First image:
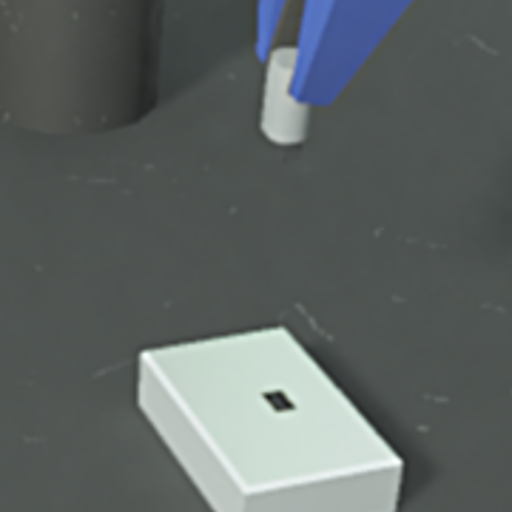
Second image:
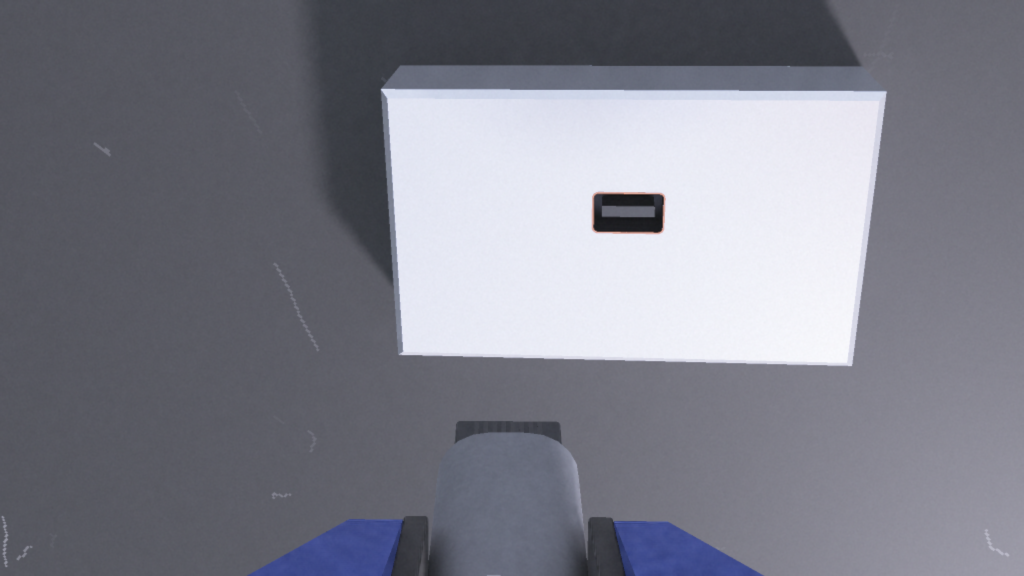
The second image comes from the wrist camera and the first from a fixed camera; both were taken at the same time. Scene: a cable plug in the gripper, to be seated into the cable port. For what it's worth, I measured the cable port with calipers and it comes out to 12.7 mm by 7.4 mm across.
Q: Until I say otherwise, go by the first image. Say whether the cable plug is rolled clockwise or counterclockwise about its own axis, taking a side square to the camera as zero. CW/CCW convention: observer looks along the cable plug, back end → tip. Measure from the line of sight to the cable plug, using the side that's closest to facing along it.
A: counterclockwise
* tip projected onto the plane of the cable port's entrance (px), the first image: (260, 378)
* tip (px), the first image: (282, 151)
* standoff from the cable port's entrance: 79.7 mm
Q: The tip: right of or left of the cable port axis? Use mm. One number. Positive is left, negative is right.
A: 6.8
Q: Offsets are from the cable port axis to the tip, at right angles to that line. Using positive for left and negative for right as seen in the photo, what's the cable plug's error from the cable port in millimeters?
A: +6.8 mm
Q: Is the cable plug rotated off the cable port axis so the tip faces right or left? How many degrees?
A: left, 1°
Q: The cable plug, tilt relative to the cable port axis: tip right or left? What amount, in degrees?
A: left, 1°
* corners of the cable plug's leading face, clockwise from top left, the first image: (264, 143), (285, 140), (300, 159), (279, 162)
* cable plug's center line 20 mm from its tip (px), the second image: (507, 556)
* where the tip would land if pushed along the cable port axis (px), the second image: (545, 211)
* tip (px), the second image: (508, 444)
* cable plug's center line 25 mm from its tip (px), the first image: (291, 74)
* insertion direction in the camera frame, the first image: [0.01, 0.77, 0.64]
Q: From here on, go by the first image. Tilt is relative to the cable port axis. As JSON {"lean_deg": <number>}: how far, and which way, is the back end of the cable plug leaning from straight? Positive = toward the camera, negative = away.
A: {"lean_deg": 5}
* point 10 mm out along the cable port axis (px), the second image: (629, 232)
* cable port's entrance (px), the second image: (628, 213)
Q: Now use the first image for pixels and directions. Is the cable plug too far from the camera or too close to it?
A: Too far from the camera, by 13.4 mm.
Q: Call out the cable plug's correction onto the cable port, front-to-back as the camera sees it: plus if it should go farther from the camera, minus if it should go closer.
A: -13.4 mm
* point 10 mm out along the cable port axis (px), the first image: (281, 374)
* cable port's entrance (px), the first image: (279, 401)
